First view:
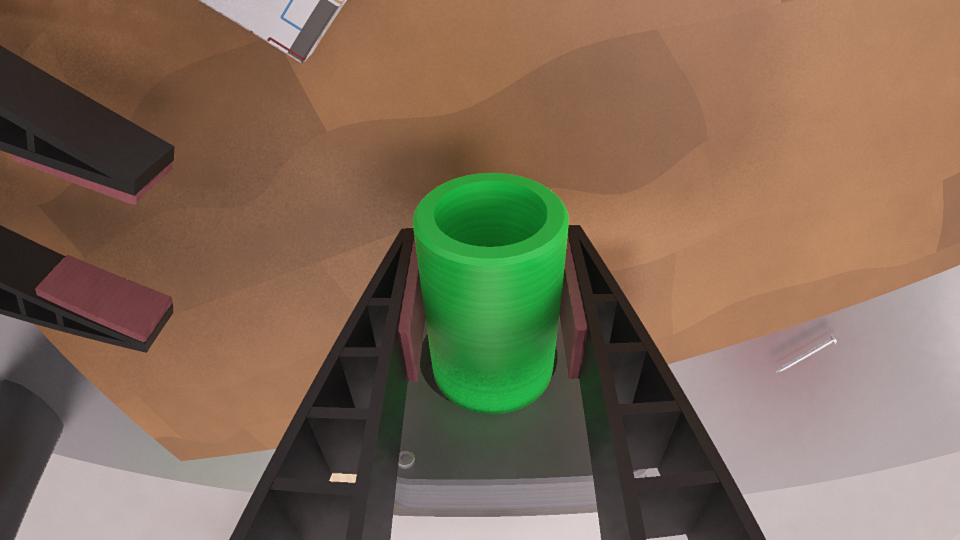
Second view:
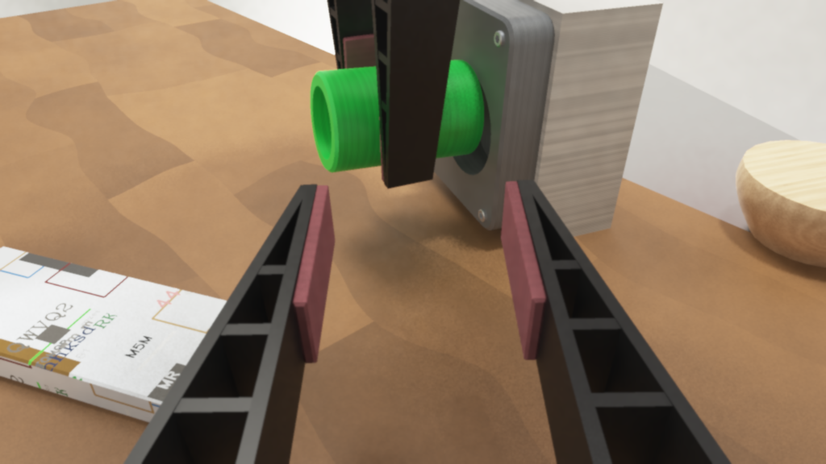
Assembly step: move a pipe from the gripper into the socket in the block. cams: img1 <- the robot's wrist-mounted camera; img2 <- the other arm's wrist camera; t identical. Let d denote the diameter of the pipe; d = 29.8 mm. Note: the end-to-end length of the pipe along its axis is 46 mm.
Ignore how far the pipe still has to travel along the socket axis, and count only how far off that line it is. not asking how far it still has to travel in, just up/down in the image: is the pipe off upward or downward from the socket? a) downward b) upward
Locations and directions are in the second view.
b
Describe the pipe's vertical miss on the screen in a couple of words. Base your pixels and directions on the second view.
Too far up
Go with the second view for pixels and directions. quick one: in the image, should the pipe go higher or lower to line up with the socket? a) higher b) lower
b
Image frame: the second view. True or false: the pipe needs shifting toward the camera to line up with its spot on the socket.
False
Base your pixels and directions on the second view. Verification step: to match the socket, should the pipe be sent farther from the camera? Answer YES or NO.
YES
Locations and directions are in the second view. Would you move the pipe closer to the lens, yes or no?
No
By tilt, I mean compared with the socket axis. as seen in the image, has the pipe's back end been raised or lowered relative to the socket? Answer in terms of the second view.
it's been raised.
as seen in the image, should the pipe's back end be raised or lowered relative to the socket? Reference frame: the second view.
it should be lowered.
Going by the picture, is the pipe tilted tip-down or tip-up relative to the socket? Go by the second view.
tip-down
